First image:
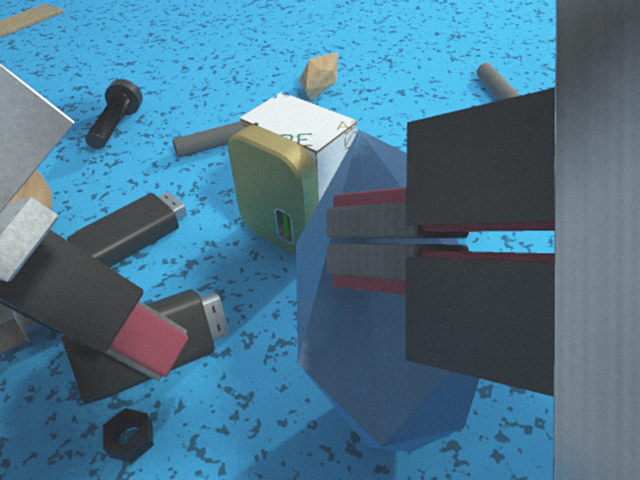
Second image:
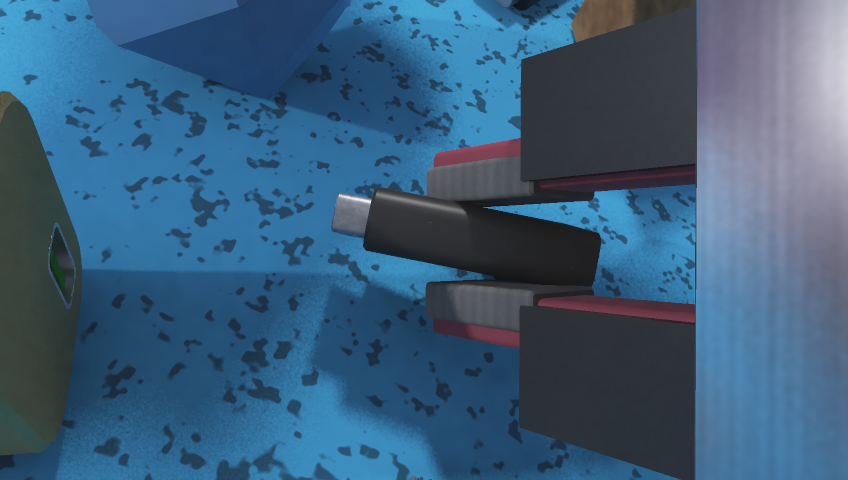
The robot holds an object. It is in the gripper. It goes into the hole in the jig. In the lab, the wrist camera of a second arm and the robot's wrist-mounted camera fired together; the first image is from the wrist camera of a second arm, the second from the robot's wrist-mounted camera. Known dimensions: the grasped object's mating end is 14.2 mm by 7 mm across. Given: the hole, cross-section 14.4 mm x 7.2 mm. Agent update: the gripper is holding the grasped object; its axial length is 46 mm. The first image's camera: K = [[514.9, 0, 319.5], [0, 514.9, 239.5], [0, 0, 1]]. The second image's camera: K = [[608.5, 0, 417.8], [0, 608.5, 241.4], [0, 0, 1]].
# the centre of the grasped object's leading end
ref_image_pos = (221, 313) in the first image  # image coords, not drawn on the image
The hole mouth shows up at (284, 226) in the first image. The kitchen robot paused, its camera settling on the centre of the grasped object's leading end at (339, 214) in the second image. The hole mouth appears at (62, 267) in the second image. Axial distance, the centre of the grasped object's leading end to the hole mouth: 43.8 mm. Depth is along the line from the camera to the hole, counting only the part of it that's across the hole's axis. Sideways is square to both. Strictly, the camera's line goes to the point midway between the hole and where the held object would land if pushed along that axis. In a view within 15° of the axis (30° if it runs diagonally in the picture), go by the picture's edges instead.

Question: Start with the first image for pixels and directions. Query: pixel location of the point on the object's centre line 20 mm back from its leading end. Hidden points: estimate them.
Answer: (160, 336)
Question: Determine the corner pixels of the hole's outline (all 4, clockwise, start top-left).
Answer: (275, 208), (290, 215), (292, 243), (278, 236)
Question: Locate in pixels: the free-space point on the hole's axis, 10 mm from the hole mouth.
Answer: (266, 241)
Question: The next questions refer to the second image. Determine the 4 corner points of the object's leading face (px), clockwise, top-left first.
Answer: (337, 191), (347, 199), (340, 234), (329, 230)
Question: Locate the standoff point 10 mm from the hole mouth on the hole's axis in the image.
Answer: (133, 267)
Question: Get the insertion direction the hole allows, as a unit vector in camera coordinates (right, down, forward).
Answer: [-0.95, -0.01, -0.30]
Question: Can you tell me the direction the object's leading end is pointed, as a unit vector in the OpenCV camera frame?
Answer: [-0.98, -0.19, 0.00]
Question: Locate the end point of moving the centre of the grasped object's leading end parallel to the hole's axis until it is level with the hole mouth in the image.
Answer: (71, 208)
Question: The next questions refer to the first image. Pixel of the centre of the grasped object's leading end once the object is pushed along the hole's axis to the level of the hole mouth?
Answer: (306, 237)
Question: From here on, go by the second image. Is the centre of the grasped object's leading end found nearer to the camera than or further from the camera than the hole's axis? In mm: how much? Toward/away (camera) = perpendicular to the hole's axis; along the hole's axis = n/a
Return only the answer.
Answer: 5 mm further
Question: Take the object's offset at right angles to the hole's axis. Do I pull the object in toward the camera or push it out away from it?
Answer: Pull it in toward the camera, 5 mm.
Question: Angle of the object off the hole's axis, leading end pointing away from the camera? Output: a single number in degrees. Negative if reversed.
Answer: +17
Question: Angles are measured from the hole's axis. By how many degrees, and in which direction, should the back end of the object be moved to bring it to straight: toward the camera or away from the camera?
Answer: 17°, away from the camera
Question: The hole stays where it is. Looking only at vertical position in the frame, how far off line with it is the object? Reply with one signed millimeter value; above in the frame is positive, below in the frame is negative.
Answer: +9 mm
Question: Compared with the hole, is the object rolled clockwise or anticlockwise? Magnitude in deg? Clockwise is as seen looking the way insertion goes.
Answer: 31° anticlockwise
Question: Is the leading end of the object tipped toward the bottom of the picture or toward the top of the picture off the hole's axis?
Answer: Up
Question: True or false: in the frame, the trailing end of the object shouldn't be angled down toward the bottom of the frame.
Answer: True
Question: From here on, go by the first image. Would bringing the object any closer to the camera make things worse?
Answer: Yes
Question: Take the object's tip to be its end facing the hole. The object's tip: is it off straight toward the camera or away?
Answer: Toward, by 4°.
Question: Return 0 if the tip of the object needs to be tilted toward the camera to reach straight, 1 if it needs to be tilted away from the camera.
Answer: 1
